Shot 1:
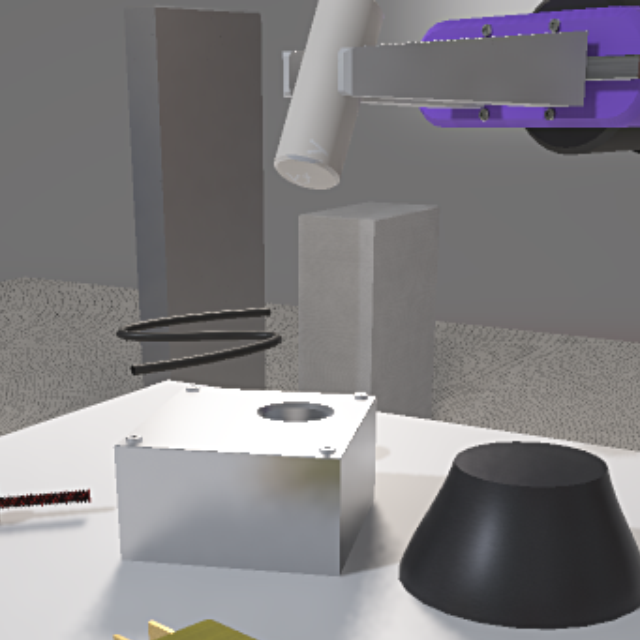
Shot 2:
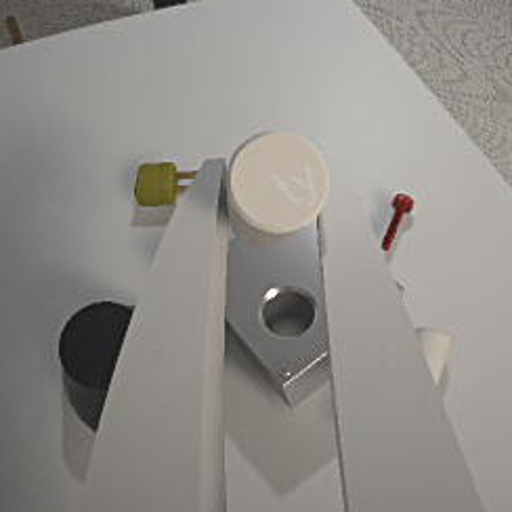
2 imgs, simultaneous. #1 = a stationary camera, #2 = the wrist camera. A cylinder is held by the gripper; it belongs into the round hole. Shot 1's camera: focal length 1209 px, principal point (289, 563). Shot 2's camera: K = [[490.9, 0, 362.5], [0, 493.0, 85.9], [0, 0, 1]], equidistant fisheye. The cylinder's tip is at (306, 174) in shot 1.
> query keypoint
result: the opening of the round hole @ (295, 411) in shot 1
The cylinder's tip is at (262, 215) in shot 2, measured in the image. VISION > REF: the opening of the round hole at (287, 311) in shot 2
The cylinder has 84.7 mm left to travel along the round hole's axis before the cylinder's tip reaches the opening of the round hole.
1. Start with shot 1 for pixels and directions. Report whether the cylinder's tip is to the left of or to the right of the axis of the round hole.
right
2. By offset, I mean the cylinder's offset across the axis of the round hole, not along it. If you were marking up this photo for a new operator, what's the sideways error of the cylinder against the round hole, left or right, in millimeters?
Right, 3.9 mm
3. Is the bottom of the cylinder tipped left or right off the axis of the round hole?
left
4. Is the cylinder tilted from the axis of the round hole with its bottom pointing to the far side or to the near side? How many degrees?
28° to the near side
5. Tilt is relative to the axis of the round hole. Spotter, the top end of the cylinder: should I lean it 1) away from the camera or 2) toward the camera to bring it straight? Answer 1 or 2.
2
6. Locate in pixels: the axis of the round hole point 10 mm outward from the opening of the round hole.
(295, 385)
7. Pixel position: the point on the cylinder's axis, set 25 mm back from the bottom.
(324, 108)
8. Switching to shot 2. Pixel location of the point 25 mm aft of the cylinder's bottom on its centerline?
(266, 205)
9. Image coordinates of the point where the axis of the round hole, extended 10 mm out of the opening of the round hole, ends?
(285, 302)
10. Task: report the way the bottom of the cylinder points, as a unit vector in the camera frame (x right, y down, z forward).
[-0.25, 0.38, 0.89]
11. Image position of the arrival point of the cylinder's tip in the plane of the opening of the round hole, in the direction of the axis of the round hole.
(284, 318)
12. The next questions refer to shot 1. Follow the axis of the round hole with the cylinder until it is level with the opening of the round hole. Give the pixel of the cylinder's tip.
(306, 410)
